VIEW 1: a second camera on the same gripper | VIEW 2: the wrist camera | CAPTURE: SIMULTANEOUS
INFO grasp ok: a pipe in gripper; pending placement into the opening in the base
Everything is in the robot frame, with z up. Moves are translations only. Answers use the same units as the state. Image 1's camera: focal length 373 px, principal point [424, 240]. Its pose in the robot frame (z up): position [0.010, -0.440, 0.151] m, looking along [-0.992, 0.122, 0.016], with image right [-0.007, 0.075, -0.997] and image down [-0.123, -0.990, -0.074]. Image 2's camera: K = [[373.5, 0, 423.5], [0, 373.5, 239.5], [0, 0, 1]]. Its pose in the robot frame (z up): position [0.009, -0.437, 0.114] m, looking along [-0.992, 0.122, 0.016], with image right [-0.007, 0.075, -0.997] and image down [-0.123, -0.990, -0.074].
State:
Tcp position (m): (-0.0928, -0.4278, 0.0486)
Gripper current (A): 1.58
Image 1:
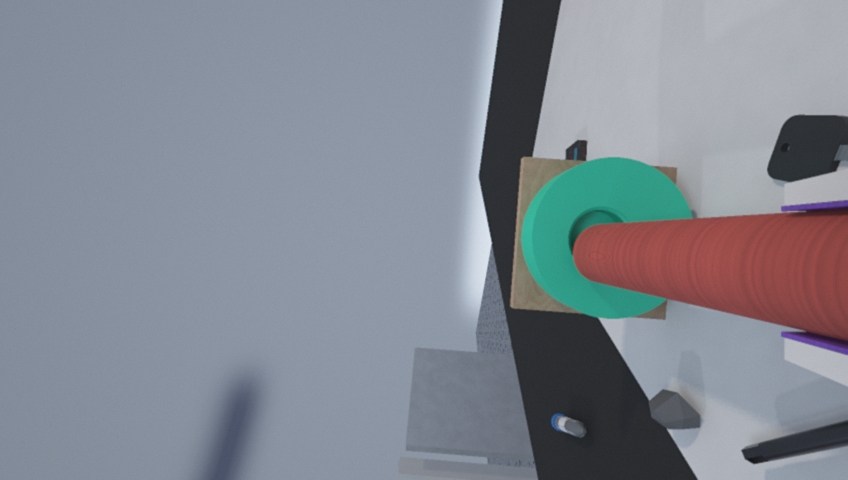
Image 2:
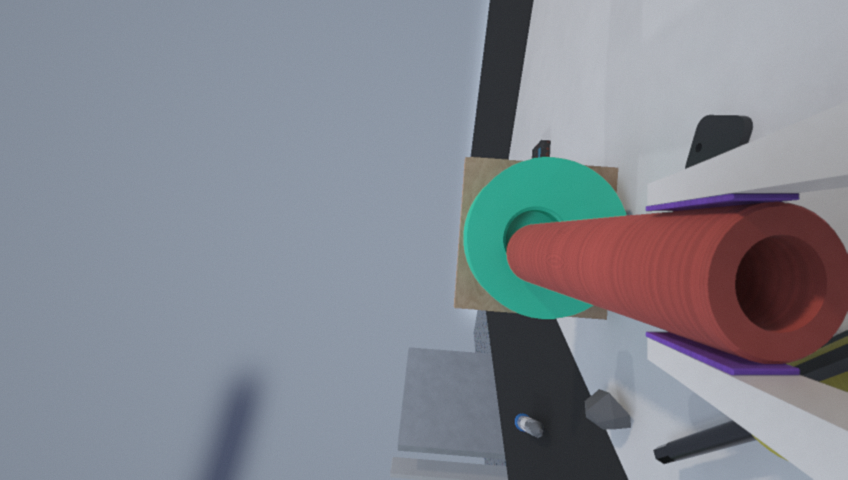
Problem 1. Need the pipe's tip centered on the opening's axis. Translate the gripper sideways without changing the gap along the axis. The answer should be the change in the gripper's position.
(0.0010, 0.0079, -0.0006)
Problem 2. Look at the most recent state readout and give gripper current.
1.58 A
